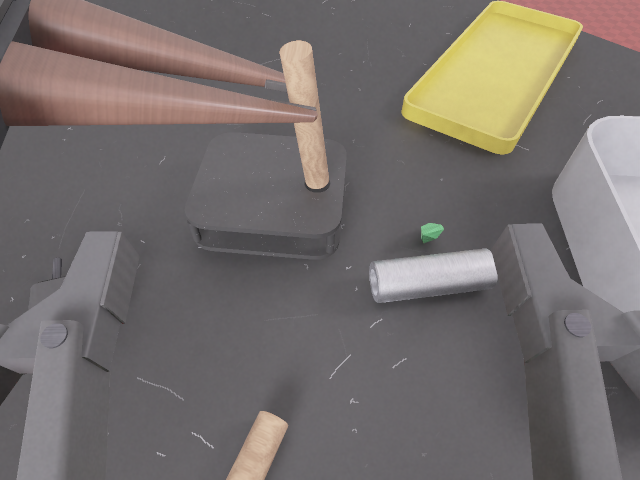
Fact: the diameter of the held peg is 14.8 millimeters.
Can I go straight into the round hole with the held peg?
Not yet. Tilt the held peg's top 7° right and 5° away from the camera, pivoting on its tip. Shift the held peg 0.9 mm towards the camera. Then push it straight in.

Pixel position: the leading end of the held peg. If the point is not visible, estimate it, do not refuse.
(317, 179)

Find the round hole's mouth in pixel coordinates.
(317, 183)

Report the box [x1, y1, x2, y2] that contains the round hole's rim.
[305, 174, 329, 191]

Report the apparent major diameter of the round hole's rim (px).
24 px

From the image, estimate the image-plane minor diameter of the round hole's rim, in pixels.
17 px

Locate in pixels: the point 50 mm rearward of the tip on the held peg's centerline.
(306, 117)

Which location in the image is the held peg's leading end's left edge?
(305, 180)

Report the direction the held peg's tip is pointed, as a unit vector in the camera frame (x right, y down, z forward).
[0.10, 0.54, 0.84]

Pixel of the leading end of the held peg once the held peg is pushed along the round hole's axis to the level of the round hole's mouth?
(317, 182)
